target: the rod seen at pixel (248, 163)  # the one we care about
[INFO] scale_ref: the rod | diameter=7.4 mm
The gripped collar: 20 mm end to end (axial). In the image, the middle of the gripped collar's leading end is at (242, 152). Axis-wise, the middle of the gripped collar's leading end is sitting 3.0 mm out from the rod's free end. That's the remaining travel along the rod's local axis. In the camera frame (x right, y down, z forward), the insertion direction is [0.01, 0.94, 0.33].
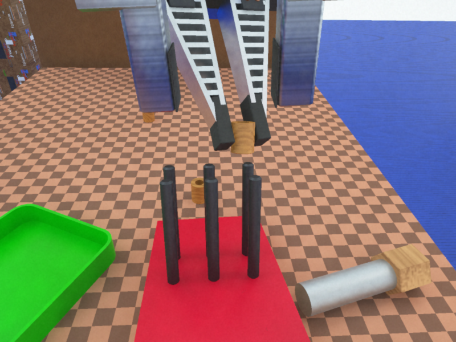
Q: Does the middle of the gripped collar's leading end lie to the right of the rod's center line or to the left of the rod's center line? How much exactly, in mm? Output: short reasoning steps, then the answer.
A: Leading end at (242, 152), rod at (248, 163)
Gap along the axis ≈ 3.0 mm
Pushed straight on, it lands at (242, 156)
Its miss has a component of 5.8 px left
Scale that way ≈ 1.52 px/mm
Offset = 5.8 / 1.52 = 3.8 mm
So: 3.8 mm left
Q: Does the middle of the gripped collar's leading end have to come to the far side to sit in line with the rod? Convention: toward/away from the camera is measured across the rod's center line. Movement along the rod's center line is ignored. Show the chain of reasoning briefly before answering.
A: Leading end at (242, 152), rod at (248, 163)
Gap along the axis ≈ 3.0 mm
Pushed straight on, it lands at (242, 156)
Its miss has a component of 6.6 px to the far side
Scale that way ≈ 0.45 px/mm
Offset = 6.6 / 0.45 = 14.7 mm
So: No
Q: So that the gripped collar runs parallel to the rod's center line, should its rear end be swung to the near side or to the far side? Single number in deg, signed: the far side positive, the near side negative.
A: -6
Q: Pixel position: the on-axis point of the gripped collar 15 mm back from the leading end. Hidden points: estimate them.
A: (242, 129)
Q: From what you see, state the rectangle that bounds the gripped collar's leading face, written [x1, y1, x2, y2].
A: [230, 150, 254, 154]
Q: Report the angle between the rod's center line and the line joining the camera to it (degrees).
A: 72
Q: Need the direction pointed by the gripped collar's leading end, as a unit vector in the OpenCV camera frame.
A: [-0.02, 0.97, 0.23]
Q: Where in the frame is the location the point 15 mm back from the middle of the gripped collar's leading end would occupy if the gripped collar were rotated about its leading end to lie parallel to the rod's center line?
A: (242, 130)
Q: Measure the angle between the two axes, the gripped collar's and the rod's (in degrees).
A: 6
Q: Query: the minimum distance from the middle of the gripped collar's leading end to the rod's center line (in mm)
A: 15.0
